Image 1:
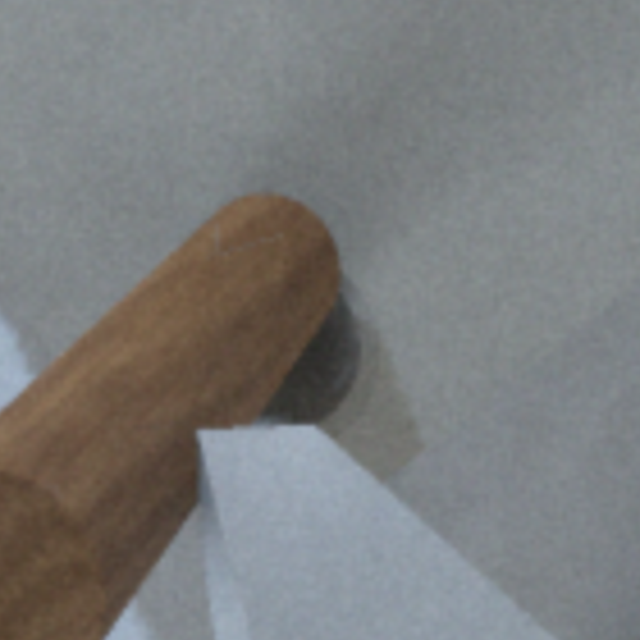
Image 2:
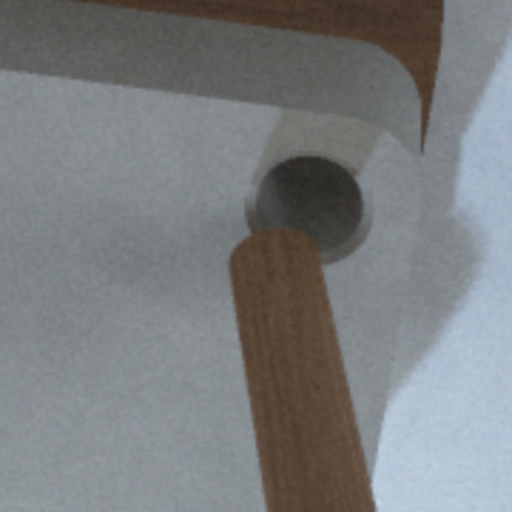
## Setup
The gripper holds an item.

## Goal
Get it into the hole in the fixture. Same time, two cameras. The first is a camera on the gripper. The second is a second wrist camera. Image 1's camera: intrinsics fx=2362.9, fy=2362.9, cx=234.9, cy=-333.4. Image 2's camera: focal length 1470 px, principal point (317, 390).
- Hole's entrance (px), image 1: (277, 354)
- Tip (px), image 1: (266, 268)
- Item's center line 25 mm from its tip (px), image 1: (207, 337)
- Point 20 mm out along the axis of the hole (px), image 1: (302, 419)
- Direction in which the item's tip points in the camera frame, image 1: [0.19, 0.04, 0.98]
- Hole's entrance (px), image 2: (309, 210)
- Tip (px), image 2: (274, 263)
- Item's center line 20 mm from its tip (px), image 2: (293, 362)
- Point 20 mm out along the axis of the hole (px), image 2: (300, 281)
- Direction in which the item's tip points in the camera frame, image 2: [-0.14, -0.71, 0.69]
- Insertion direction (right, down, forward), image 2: [0.05, -0.56, 0.83]
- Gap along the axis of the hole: 3.3 mm
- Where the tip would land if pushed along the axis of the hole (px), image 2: (275, 252)
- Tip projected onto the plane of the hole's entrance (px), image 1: (263, 260)
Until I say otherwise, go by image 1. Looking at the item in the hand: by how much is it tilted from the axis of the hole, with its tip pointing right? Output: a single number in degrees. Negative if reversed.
15.9
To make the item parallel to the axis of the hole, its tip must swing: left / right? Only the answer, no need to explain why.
Left
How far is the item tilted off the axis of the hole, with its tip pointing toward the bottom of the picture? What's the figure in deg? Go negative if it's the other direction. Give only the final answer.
0.4
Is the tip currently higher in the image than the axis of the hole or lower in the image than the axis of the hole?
Higher
